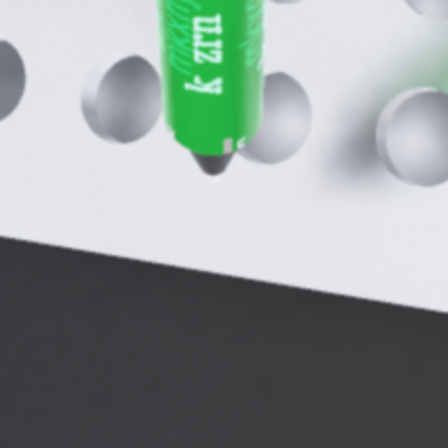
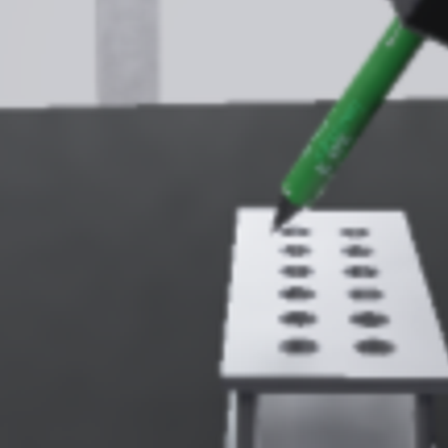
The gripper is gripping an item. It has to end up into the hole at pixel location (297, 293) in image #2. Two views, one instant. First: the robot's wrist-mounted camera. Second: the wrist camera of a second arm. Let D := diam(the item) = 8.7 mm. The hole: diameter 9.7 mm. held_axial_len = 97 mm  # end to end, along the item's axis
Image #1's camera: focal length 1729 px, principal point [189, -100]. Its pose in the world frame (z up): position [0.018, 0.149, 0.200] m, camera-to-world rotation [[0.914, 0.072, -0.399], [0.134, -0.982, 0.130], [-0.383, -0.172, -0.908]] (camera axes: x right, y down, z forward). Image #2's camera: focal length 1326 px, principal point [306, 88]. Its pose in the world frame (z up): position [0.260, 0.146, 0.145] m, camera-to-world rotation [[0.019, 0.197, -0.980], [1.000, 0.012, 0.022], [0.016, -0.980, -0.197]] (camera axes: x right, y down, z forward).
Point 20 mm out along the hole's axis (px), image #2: [298, 214]
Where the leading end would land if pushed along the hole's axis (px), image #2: [269, 295]

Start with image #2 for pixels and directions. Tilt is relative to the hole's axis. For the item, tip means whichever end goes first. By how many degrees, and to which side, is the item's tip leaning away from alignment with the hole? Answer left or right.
29 degrees, left

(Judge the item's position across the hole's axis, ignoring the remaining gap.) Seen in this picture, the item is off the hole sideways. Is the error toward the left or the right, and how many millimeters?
Toward the left, 6.6 mm

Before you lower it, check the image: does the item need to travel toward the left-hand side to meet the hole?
No
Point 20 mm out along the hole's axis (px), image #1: [191, 103]

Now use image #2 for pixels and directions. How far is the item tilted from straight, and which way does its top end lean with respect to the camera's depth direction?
17 degrees, top end toward the camera

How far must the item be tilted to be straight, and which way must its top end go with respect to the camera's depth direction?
17 degrees, top end away from the camera
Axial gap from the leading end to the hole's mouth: 1.54 cm
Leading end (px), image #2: [270, 233]

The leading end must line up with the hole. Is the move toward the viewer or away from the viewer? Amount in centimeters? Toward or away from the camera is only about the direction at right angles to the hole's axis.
Away, 0.13 cm
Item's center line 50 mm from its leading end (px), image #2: [380, 72]
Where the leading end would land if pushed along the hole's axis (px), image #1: [270, 183]
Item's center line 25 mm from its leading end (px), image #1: [211, 35]
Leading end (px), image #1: [213, 179]
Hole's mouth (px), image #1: [266, 116]
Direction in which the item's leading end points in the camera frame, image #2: [-0.50, 0.76, 0.41]

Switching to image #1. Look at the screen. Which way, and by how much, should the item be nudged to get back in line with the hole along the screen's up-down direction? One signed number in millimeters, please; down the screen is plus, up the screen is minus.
-6.6 mm
